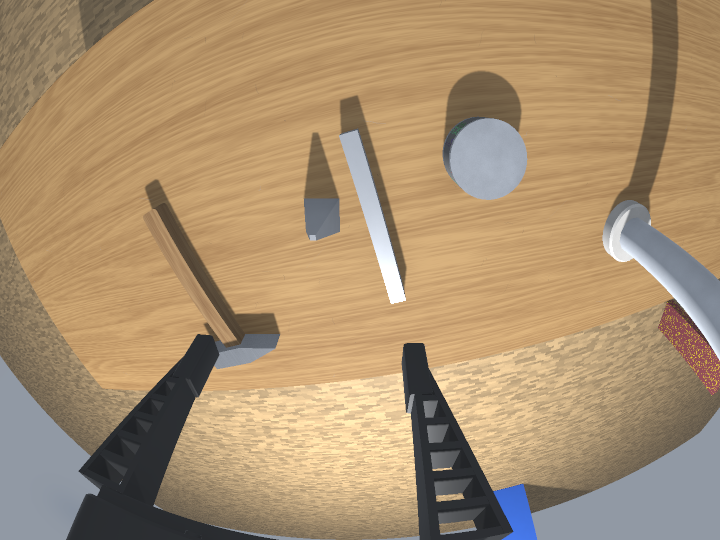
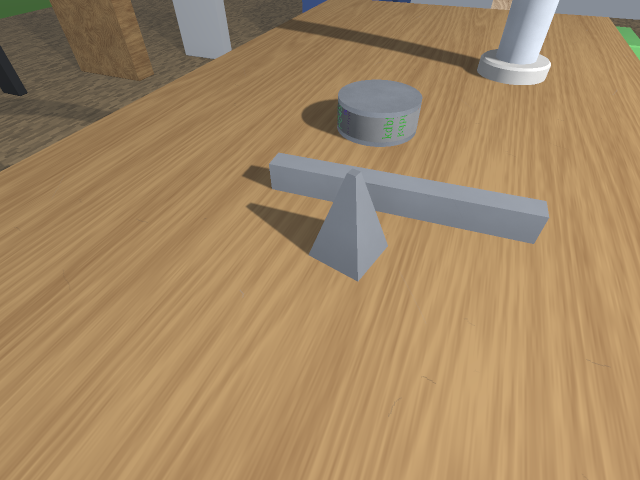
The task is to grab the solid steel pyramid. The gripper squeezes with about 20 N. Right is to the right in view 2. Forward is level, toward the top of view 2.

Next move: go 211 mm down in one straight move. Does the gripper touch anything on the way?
No
